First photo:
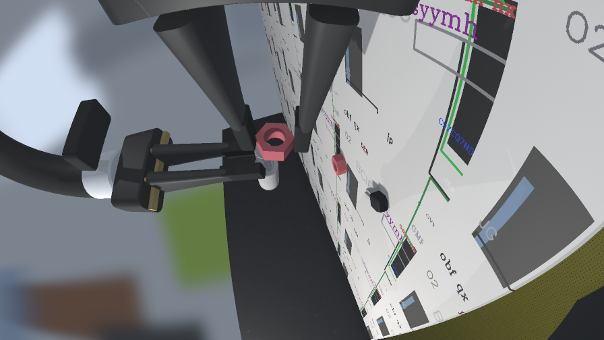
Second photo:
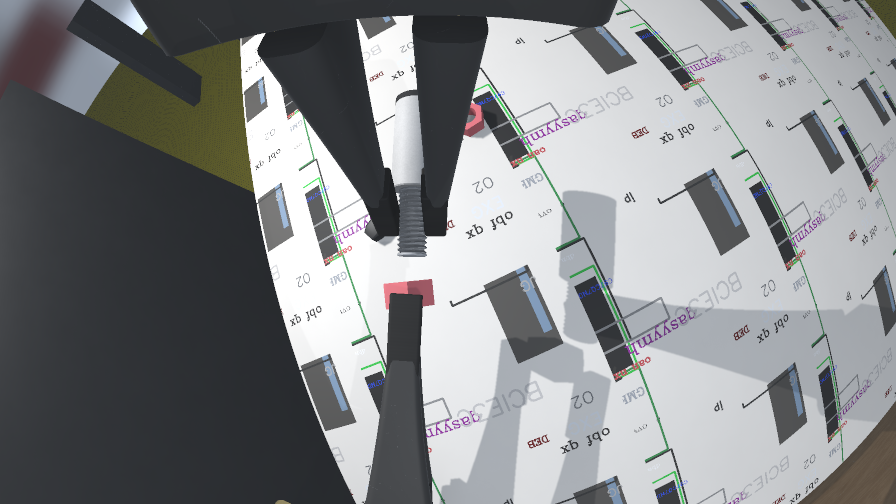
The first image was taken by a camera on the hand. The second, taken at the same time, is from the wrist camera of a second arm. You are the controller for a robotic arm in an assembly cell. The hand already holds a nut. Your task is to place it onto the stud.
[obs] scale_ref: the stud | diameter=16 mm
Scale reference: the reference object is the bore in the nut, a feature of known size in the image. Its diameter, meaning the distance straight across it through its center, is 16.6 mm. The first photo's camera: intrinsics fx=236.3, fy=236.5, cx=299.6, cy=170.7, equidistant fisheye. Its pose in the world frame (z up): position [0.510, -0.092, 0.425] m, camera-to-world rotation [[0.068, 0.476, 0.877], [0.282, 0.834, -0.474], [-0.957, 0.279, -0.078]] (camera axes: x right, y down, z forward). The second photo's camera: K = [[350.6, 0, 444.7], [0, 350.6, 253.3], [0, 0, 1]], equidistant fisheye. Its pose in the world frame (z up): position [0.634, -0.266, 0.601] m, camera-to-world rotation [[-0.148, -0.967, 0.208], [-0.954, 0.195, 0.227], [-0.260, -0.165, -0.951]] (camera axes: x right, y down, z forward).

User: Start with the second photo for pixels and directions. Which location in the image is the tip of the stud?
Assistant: [411, 256]

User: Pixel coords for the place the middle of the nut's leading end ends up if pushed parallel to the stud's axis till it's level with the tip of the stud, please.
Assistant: [408, 257]

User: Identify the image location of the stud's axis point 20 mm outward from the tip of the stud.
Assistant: [411, 295]

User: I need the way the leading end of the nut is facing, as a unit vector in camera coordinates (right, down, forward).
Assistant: [-0.10, -0.99, 0.07]

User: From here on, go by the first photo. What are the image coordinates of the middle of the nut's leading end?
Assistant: [275, 146]

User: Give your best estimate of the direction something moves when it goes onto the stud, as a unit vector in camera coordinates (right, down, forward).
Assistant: [-0.07, 0.33, 0.94]

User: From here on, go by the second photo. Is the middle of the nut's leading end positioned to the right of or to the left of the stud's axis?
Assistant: left

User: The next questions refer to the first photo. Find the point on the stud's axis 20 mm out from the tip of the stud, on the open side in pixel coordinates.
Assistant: [261, 139]

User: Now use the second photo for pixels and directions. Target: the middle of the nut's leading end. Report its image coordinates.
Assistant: [408, 281]

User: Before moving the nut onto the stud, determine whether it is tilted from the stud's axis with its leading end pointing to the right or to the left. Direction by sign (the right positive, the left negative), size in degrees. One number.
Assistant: -7

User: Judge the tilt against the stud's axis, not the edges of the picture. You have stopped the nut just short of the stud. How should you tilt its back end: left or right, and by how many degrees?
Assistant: Left, 7°

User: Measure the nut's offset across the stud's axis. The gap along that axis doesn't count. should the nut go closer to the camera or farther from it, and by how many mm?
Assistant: closer to the camera, 10.5 mm

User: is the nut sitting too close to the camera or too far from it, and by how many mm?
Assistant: too far from the camera, 10.5 mm

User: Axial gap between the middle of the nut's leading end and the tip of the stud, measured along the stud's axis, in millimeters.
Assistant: 12.9 mm

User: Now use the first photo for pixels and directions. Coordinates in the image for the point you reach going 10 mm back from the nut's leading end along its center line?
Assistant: [274, 139]

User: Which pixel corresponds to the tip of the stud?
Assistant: [263, 150]

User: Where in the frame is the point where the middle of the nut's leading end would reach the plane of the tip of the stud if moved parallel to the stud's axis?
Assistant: [275, 153]

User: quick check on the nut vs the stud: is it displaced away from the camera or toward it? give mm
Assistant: toward the camera, 4.1 mm

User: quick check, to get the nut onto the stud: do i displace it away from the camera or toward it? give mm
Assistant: away from the camera, 4.1 mm
